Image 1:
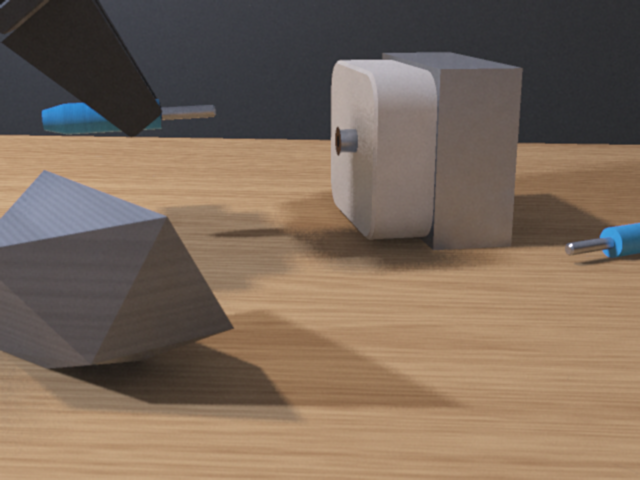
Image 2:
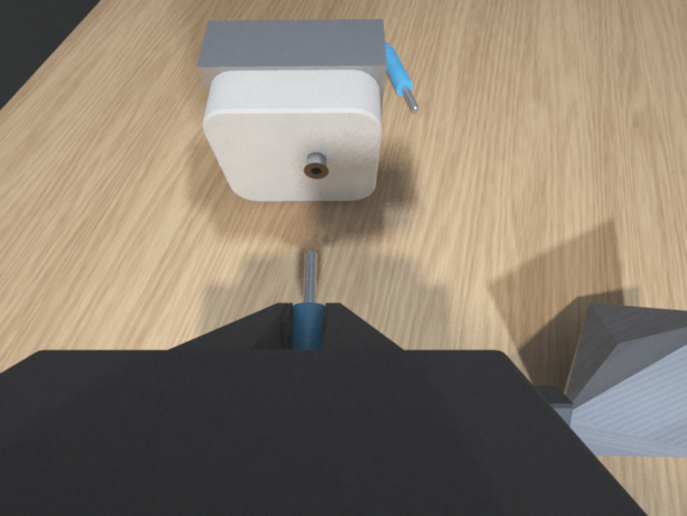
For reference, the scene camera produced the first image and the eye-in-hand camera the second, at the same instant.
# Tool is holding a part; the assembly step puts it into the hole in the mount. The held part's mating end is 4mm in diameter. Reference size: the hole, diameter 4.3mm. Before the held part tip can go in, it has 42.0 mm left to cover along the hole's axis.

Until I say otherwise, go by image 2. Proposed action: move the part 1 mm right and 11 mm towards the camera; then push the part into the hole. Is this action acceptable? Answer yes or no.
No. That move goes the wrong way. Move the part 1 mm right and 11 mm away from the camera. Then slide it straight in.
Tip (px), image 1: x=214, y=110
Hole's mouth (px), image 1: x=338, y=141
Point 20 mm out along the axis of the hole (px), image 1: x=280, y=142
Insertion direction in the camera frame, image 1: [0.98, -0.05, 0.19]
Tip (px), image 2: x=311, y=252
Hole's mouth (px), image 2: x=316, y=171
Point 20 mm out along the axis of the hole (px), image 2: x=314, y=213
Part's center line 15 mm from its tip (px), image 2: x=309, y=297
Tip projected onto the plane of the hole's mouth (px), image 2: x=315, y=151
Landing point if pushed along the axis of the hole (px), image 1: x=338, y=108
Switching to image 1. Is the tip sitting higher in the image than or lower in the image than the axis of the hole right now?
Higher
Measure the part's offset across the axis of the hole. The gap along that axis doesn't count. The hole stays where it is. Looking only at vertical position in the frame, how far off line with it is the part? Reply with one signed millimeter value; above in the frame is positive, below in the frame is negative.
+11 mm
